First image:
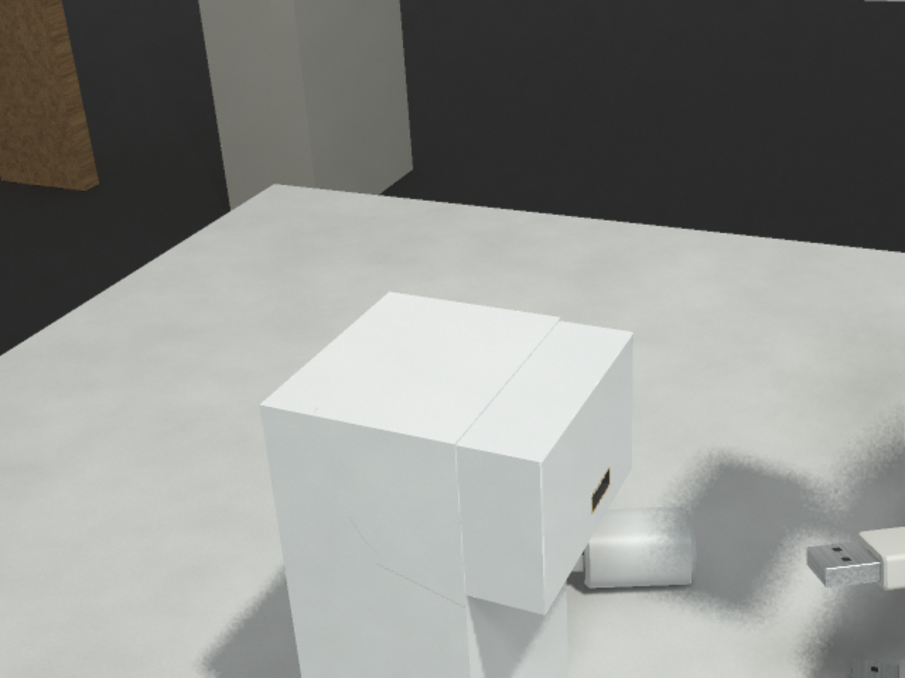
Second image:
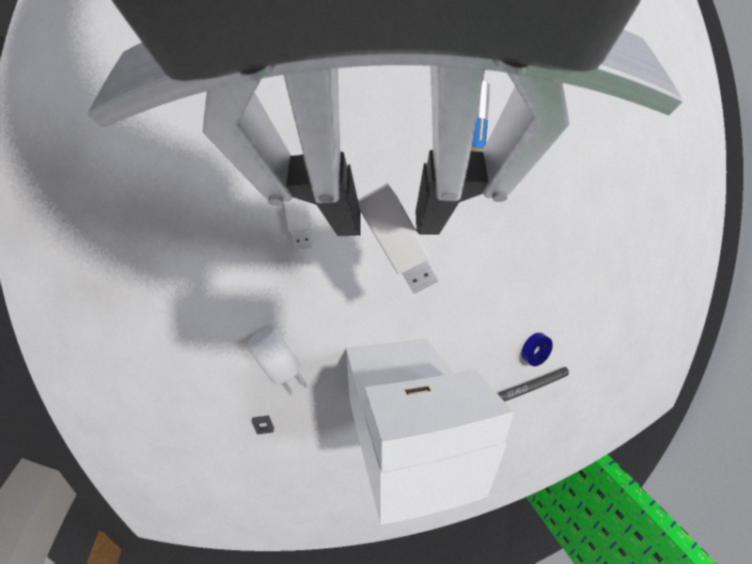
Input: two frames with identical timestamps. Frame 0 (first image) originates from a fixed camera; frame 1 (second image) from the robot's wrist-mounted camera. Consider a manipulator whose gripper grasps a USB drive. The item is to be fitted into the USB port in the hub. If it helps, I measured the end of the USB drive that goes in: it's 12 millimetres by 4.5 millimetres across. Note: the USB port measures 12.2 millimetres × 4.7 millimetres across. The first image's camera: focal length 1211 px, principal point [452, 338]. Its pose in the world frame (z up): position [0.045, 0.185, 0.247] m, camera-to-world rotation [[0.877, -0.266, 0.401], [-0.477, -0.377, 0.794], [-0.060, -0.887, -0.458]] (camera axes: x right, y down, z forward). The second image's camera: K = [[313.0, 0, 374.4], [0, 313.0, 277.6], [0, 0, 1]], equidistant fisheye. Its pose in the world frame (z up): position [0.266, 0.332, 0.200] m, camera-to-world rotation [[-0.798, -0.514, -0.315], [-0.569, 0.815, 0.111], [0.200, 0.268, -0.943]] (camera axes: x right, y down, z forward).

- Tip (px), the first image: [815, 567]
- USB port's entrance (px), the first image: [600, 490]
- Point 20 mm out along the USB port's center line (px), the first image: [685, 507]
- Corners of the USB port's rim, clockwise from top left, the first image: [609, 467], [609, 484], [592, 513], [591, 496]
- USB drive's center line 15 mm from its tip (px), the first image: [883, 559]
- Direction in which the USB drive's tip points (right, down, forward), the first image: [-0.99, 0.11, -0.04]
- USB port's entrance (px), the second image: [417, 390]
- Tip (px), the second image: [425, 286]
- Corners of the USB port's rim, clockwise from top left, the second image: [404, 389], [428, 385], [431, 391], [406, 395]
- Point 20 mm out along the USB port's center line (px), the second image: [420, 354]
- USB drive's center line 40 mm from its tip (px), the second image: [379, 205]
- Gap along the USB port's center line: 50 mm
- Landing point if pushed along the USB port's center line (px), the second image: [420, 382]
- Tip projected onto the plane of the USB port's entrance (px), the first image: [596, 519]
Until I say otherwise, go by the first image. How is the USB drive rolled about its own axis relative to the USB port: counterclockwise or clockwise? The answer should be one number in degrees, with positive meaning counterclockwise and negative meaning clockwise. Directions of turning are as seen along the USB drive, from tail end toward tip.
-14
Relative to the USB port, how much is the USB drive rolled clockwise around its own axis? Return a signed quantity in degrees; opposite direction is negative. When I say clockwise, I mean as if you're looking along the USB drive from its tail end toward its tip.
+14
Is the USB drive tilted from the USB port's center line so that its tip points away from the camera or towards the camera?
Towards
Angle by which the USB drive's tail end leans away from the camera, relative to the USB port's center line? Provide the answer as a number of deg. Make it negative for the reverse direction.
+24
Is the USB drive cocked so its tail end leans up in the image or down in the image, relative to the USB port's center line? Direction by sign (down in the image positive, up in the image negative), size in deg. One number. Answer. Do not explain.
-18
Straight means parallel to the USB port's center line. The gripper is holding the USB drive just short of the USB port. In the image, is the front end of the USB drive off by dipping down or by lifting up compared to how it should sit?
down
